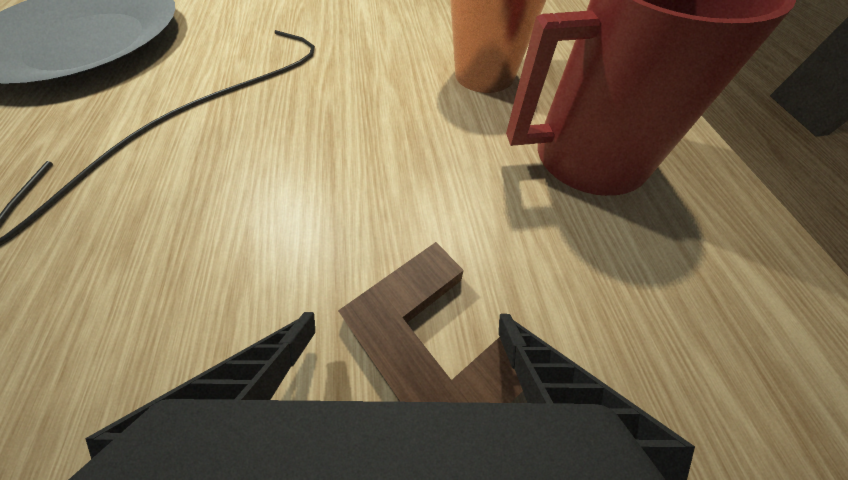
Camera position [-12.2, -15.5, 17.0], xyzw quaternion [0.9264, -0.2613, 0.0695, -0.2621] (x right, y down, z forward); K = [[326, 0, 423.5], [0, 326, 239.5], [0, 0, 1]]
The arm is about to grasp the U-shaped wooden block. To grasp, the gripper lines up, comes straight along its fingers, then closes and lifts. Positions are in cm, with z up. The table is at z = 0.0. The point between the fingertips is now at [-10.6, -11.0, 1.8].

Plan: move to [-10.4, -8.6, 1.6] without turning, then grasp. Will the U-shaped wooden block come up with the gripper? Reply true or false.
false

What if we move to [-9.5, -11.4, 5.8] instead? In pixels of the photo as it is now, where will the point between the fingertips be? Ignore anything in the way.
[432, 283]

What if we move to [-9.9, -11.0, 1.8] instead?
[420, 316]

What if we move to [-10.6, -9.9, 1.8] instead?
[395, 304]
